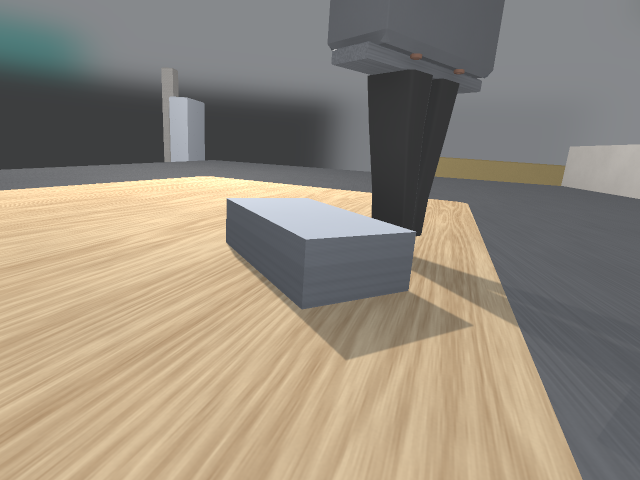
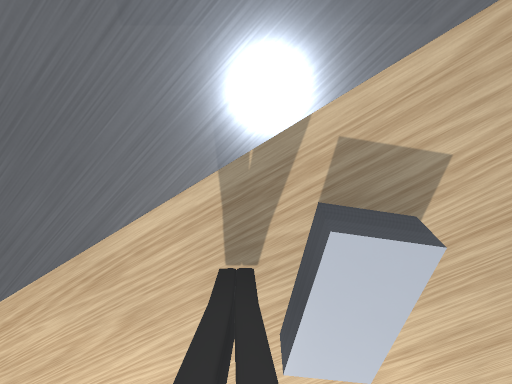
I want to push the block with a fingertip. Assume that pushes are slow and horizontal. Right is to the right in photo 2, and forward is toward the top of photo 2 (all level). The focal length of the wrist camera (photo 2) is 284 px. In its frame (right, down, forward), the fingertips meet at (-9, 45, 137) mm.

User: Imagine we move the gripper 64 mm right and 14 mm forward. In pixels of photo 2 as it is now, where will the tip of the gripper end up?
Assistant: (376, 262)

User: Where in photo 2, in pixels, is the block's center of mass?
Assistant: (346, 299)

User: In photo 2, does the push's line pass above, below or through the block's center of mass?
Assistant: Above it

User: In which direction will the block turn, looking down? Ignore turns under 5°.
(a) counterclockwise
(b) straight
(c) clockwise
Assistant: c
